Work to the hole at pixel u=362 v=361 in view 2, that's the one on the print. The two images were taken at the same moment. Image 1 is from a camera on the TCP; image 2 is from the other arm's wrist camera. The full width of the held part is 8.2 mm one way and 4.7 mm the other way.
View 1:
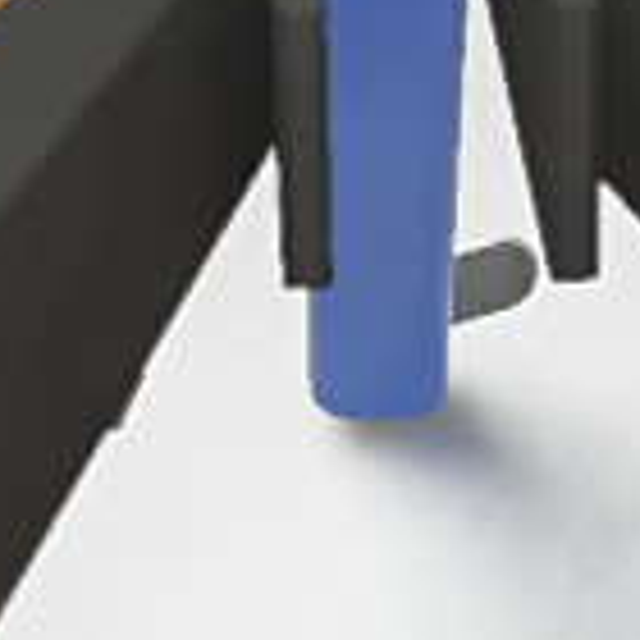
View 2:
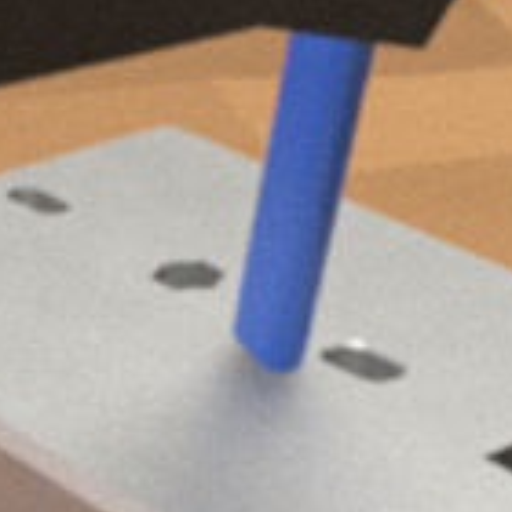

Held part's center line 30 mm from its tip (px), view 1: (385, 60)
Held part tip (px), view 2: (267, 342)
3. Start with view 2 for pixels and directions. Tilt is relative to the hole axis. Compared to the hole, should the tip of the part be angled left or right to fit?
Right.
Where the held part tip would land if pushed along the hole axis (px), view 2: (267, 356)
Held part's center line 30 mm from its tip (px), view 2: (324, 75)
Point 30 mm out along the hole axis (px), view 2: (381, 44)
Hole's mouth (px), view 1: (467, 282)
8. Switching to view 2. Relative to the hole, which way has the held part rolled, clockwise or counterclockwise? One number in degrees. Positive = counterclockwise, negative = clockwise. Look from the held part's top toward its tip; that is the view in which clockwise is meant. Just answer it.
-5
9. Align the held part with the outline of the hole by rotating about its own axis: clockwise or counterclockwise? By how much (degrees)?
Counterclockwise, 5 degrees
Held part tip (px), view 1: (377, 382)
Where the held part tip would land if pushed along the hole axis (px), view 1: (384, 396)
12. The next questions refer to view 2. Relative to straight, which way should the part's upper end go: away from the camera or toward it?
Its upper end should go away from the camera.
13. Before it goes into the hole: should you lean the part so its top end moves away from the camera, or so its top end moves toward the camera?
away
